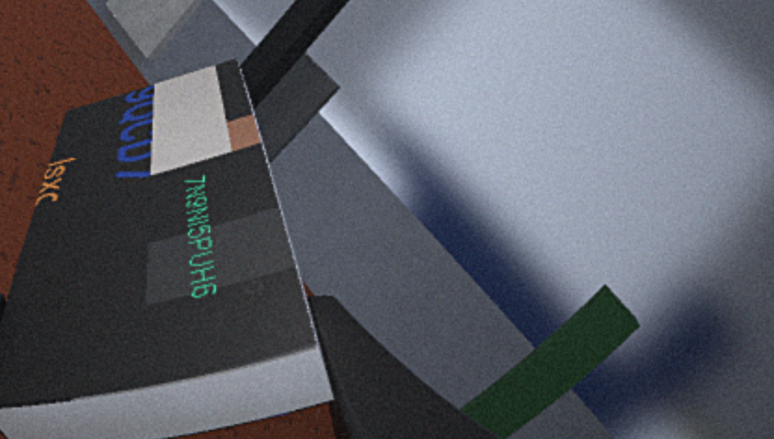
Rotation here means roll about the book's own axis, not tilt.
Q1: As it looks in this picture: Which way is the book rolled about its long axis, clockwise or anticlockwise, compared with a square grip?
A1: Anticlockwise

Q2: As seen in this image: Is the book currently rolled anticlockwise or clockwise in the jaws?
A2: Anticlockwise
